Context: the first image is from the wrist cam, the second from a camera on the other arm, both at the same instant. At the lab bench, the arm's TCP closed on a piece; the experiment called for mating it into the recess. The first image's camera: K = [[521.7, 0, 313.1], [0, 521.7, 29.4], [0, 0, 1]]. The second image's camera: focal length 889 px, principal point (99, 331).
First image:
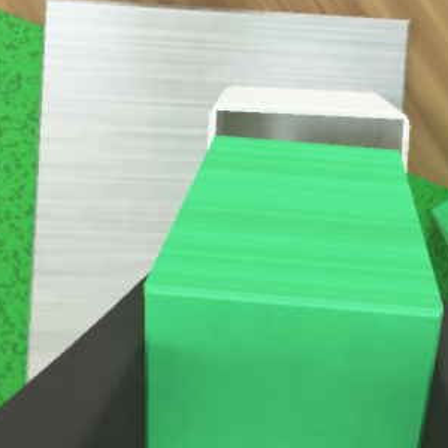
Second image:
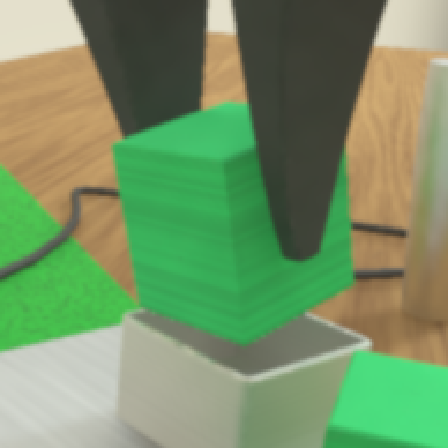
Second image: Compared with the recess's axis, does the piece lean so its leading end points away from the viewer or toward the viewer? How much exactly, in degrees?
Away, 6°

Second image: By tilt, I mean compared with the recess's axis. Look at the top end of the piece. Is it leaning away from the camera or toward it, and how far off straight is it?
Toward the camera, 6 degrees

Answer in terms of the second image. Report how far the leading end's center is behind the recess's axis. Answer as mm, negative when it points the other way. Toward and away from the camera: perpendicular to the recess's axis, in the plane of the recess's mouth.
0.7

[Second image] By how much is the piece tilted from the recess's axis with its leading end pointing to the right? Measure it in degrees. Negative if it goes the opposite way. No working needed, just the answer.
13

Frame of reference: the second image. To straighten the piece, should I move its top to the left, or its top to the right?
Top to the right
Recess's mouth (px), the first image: (305, 207)
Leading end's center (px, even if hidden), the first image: (300, 221)
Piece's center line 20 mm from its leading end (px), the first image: (293, 303)
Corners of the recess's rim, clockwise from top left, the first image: (216, 110), (403, 119), (391, 301), (205, 298)
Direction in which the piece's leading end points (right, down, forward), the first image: [0.03, -0.25, 0.97]
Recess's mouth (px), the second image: (245, 327)
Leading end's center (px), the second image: (244, 298)
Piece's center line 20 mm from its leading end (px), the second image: (234, 210)
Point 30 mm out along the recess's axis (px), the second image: (264, 192)
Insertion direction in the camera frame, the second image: [-0.06, 0.92, 0.38]
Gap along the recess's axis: 6.3 mm
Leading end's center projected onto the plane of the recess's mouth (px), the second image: (240, 325)
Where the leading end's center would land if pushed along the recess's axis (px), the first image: (298, 208)

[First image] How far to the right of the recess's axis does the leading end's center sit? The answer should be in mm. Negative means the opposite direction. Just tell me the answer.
-1.4

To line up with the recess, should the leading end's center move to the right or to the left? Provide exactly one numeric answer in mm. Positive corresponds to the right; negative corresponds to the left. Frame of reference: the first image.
1.4
